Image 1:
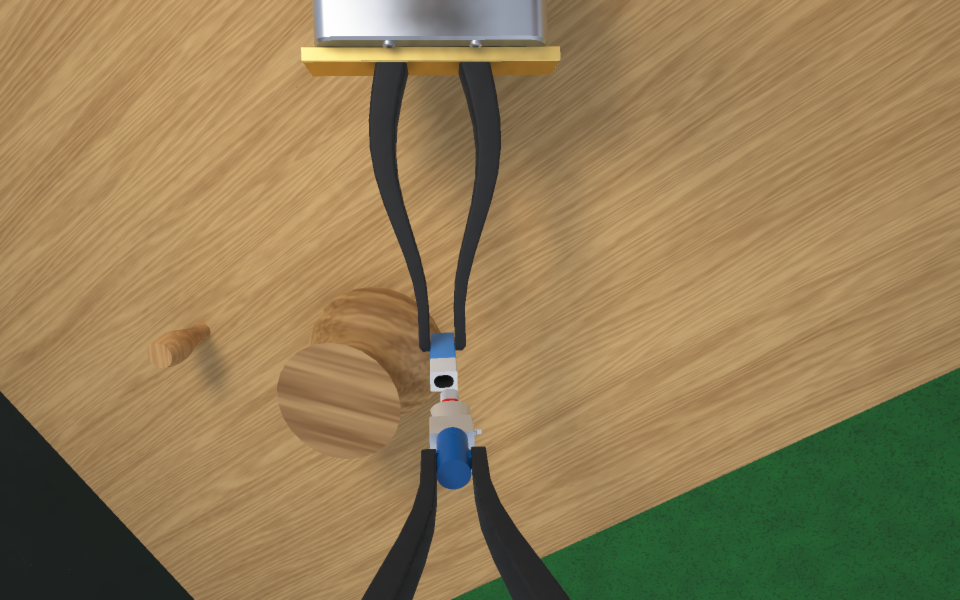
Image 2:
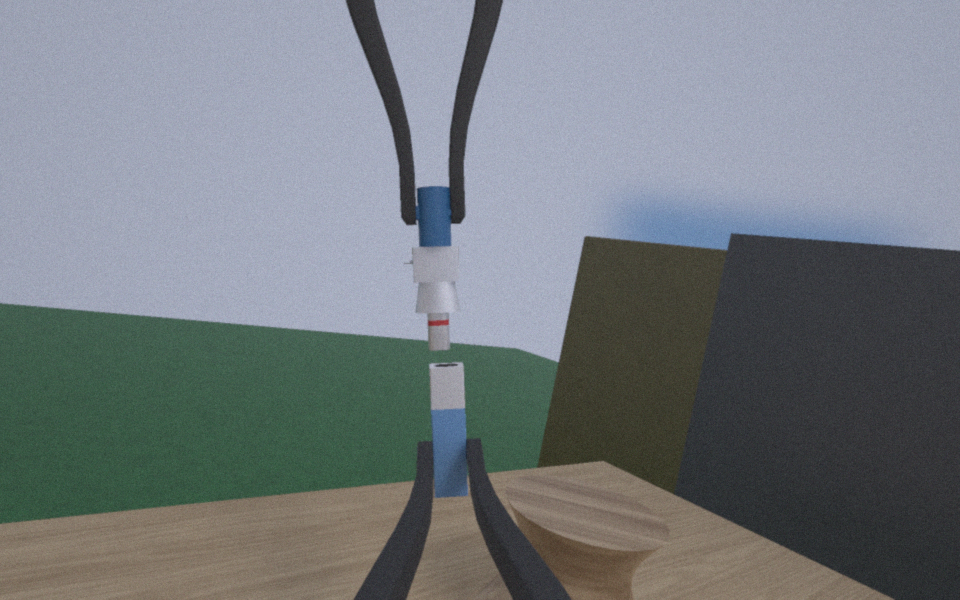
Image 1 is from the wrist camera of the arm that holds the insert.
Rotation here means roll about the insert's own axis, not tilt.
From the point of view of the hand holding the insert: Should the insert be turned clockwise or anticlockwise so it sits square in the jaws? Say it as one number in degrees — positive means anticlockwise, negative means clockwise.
0.0

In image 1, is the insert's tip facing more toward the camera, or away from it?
Away
